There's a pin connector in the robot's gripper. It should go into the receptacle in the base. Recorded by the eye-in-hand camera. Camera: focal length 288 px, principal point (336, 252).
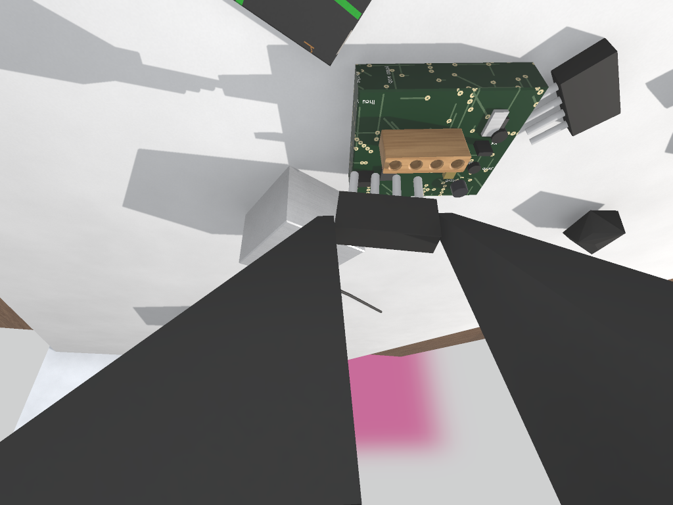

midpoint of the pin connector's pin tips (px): (385, 177)
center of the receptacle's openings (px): (426, 165)
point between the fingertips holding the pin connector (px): (384, 219)
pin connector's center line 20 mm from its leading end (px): (385, 215)
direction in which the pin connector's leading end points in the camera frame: [0.11, -0.81, 0.58]
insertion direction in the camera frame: [-0.04, -0.88, 0.47]
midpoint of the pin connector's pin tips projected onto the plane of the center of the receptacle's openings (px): (384, 170)
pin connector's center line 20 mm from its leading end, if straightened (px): (392, 220)
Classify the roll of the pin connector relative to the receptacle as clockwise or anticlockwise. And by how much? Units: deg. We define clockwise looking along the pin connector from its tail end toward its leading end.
0°
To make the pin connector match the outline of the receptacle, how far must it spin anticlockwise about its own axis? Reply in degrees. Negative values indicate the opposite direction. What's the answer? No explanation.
0
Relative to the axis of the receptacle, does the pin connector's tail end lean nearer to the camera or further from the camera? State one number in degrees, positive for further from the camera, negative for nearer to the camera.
-10
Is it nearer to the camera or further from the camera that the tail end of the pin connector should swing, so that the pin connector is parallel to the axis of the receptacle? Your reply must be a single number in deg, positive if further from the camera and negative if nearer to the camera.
+10
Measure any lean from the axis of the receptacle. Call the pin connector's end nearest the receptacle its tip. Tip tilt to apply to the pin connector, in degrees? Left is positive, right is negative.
+5°
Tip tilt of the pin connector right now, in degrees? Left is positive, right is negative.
-5°
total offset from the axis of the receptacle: 15.7 mm
